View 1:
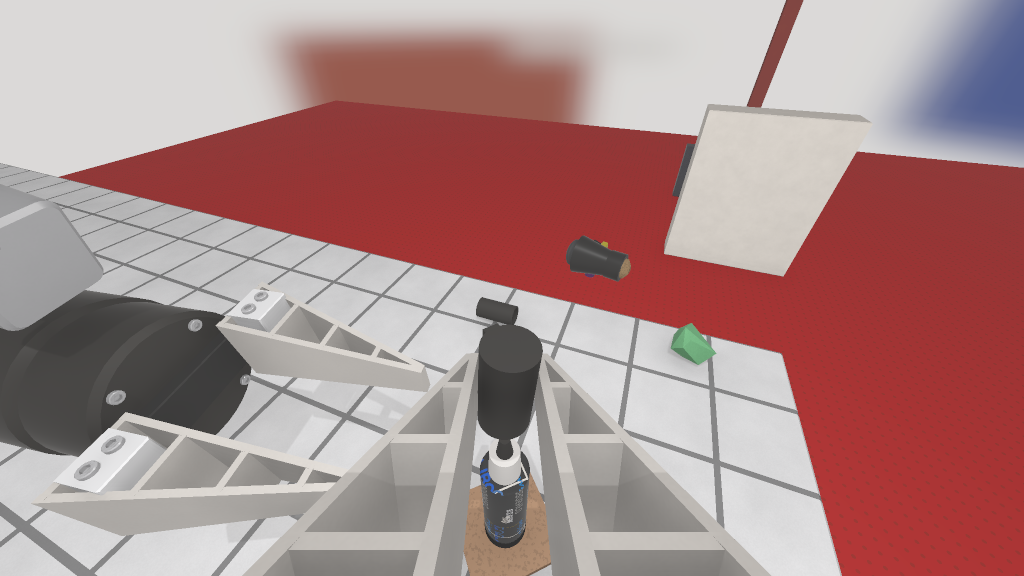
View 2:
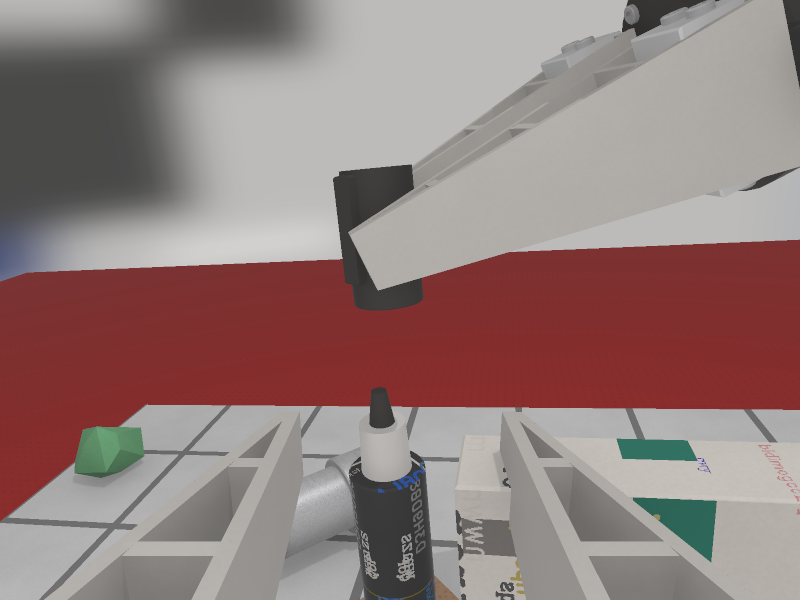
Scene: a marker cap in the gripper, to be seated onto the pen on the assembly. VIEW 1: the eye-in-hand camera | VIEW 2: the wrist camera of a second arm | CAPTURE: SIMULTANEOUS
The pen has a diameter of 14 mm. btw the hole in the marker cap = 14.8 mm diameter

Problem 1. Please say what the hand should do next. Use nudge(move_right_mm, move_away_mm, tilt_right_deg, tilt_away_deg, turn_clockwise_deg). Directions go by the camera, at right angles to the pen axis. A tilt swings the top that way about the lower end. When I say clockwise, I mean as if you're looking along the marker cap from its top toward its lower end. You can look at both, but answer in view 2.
nudge(-5.0, -0.5, 0, -4, 0)
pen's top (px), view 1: (504, 439)
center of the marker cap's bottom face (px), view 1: (503, 415)
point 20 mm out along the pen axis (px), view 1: (504, 409)
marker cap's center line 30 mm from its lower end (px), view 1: (510, 355)
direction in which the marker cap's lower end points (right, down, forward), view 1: [-0.06, 0.79, 0.62]
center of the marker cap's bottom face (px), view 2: (389, 301)
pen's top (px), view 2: (378, 390)
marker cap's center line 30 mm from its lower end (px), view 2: (376, 182)
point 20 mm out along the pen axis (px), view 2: (371, 320)
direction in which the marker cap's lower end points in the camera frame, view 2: [0.09, 0.97, 0.24]
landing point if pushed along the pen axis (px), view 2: (397, 387)
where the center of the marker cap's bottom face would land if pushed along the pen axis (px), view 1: (504, 451)

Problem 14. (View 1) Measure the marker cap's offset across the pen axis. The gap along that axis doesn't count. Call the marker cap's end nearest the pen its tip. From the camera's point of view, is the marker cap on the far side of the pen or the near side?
The near side

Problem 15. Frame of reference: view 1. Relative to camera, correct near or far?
Far
